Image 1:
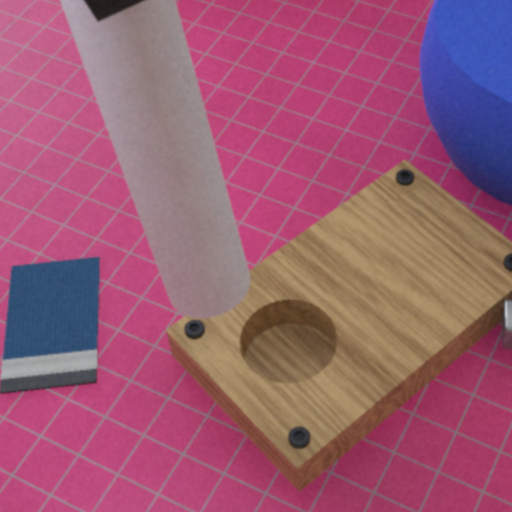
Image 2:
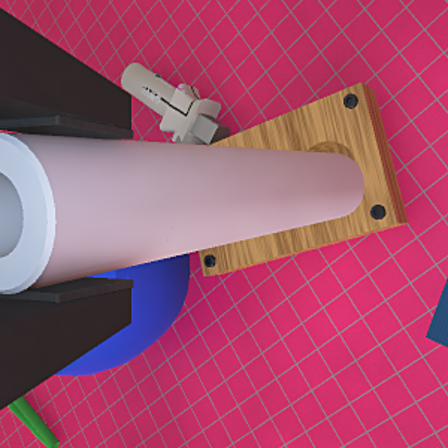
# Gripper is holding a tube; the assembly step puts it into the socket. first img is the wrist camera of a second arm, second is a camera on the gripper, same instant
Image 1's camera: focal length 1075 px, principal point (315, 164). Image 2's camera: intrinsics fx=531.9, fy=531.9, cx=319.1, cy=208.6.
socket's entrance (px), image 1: (288, 340)
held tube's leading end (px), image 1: (209, 284)
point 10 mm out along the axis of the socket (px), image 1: (286, 318)
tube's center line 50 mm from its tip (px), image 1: (161, 134)
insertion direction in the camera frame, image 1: [0.03, 0.66, 0.75]
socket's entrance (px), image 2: (327, 175)
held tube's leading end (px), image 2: (334, 185)
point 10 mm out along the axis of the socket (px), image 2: (314, 172)
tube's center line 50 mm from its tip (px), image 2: (250, 192)
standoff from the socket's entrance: 28.2 mm
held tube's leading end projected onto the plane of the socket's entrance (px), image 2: (368, 191)
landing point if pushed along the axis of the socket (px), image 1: (220, 346)
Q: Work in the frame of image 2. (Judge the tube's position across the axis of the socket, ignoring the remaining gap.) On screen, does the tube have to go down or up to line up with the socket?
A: Up
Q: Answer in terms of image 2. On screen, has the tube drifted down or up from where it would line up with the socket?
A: Down
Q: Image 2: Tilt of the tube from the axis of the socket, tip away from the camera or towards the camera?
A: away
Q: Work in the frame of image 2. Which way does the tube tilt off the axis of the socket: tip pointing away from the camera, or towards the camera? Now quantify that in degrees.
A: away, 4 deg
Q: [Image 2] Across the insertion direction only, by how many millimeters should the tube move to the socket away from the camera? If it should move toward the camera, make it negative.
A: +17.6 mm
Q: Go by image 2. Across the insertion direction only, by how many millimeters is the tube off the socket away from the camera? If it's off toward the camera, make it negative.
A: -17.6 mm
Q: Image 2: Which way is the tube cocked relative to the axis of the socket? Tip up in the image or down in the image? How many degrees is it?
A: up, 5 deg
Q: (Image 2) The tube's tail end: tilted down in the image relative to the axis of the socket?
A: yes
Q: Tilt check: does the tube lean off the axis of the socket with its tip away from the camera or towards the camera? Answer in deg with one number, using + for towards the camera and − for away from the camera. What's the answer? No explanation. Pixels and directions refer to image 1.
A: +4
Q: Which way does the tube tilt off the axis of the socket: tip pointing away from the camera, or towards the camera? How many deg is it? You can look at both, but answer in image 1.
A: towards, 4 deg
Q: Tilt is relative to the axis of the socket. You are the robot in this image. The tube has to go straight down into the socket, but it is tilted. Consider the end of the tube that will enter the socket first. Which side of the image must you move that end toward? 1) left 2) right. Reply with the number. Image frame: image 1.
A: 1
